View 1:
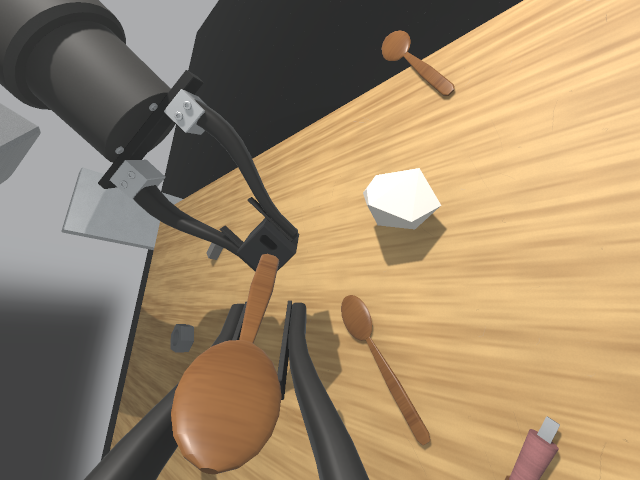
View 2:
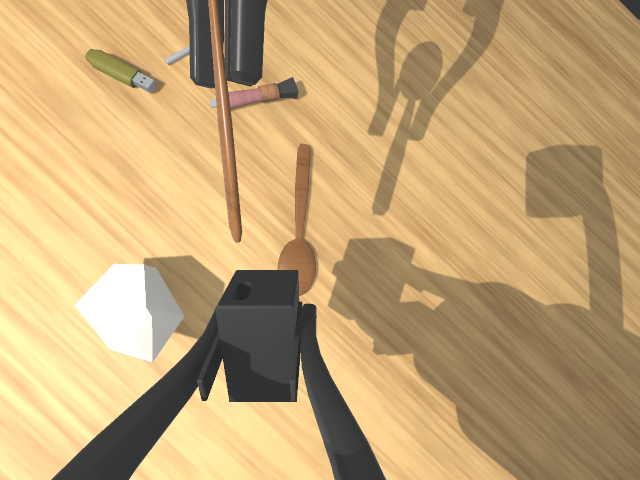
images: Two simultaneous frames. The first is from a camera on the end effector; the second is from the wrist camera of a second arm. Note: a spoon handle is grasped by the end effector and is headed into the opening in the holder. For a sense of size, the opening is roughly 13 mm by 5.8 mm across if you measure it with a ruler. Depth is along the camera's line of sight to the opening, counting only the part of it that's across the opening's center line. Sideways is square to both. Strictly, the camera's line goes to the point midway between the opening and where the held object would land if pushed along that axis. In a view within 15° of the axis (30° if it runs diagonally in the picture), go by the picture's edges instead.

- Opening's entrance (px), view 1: (268,243)
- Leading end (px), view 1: (270,256)
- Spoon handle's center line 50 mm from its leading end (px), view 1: (257,301)
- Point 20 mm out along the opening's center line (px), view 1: (263,254)
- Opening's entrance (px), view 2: (242,290)
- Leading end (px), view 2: (236,239)
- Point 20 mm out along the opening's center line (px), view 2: (237,239)
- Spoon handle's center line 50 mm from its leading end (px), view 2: (220,82)
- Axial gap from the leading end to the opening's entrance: 18 mm
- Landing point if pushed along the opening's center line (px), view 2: (241,284)
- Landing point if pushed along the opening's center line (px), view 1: (274,246)
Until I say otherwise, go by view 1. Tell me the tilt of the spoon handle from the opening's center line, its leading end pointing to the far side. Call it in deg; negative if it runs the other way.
-1
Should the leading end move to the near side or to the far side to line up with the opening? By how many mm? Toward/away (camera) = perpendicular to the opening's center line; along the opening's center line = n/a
0 mm
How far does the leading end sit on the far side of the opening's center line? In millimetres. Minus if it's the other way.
0
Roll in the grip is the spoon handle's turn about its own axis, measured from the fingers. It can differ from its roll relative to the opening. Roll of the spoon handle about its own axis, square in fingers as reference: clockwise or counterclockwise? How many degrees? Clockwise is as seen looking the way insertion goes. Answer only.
Clockwise, 21°
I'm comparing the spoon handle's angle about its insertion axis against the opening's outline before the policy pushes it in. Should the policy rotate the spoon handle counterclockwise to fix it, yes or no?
No.
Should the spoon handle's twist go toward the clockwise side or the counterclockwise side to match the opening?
clockwise
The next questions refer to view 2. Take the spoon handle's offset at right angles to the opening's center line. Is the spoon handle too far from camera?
Yes
